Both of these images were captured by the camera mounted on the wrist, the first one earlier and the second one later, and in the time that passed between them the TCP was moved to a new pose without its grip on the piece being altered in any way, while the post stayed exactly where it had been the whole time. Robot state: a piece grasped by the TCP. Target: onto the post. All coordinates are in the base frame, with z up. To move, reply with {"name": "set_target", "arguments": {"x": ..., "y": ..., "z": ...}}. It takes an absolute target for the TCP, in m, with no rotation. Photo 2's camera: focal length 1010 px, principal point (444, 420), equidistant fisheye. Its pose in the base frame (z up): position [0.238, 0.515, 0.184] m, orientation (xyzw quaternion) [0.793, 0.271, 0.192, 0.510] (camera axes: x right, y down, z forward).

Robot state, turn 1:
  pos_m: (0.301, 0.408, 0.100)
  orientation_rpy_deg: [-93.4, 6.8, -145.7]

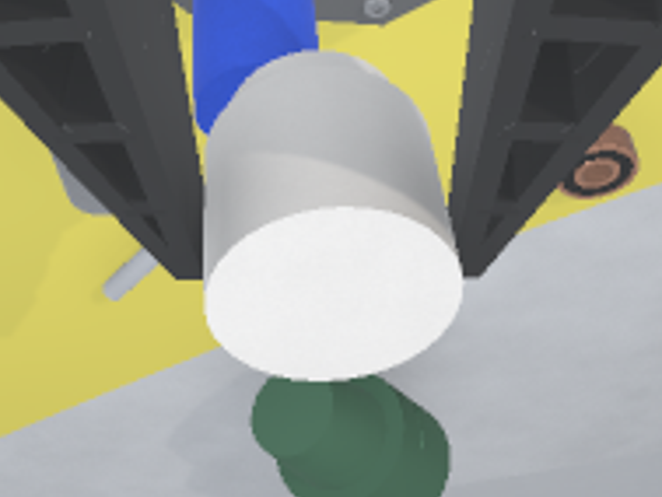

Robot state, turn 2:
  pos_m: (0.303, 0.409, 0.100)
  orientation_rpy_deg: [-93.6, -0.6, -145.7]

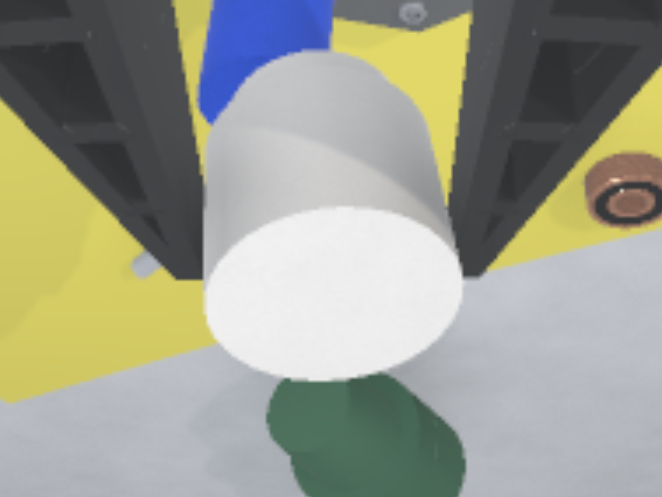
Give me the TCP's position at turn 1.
(0.301, 0.408, 0.100)
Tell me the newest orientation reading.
[-93.6, -0.6, -145.7]
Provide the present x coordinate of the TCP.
0.303
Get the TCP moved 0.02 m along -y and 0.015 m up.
{"name": "set_target", "arguments": {"x": 0.303, "y": 0.389, "z": 0.115}}
